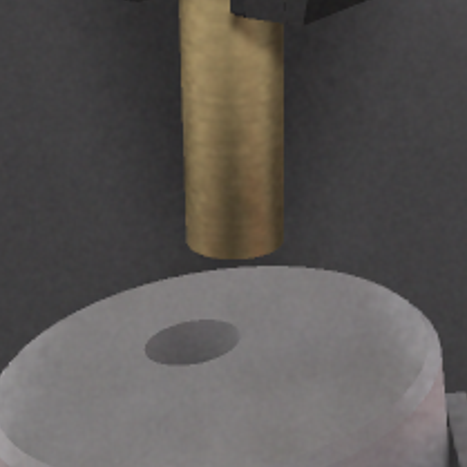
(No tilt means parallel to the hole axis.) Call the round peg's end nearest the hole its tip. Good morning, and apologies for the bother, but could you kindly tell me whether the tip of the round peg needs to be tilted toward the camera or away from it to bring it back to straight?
Toward

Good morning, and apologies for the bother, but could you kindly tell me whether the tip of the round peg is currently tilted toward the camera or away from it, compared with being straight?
Away

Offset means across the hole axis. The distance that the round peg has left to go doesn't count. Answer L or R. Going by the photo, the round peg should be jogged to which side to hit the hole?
L

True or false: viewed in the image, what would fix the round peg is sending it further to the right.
False

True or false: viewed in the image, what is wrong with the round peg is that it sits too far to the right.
True

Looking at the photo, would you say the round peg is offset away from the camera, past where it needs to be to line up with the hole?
No

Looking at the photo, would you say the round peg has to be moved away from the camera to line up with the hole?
Yes

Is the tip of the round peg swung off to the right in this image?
No.
